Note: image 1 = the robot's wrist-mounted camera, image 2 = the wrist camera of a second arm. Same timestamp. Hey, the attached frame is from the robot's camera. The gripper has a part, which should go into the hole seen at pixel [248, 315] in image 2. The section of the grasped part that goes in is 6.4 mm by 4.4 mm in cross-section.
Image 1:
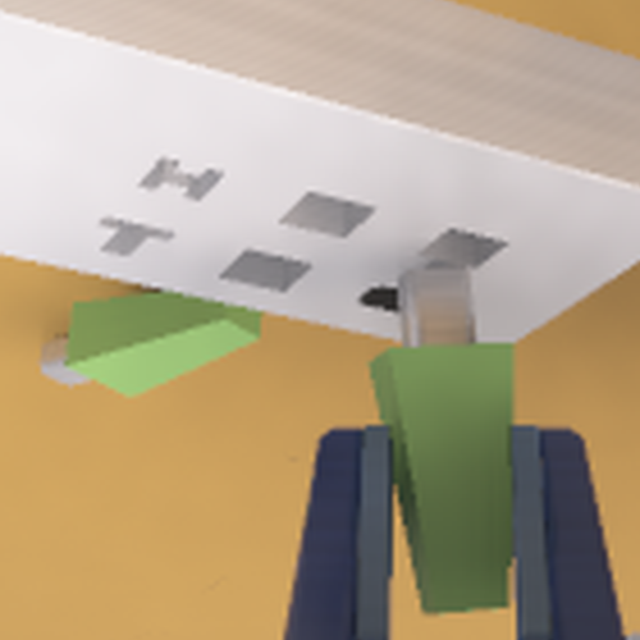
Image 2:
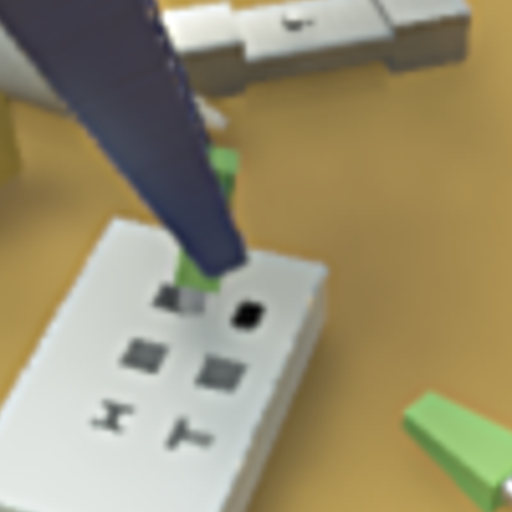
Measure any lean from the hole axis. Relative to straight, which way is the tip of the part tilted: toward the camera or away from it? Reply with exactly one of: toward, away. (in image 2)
toward
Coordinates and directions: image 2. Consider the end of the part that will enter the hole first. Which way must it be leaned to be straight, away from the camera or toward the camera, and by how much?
Away from the camera, 7°
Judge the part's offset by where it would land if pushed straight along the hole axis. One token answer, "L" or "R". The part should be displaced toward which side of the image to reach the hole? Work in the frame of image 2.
R
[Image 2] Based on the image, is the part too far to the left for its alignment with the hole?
Yes
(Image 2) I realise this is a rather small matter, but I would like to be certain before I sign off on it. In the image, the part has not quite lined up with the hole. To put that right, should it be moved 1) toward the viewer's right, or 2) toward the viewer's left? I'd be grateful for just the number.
1
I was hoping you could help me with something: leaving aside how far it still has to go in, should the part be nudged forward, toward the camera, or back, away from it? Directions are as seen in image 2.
forward
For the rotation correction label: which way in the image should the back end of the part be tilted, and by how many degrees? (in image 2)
Left, 12°
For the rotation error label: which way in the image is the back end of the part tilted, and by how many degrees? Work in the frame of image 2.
Right, 12°
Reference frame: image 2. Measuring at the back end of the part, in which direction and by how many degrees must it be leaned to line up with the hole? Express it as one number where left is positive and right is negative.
+12°
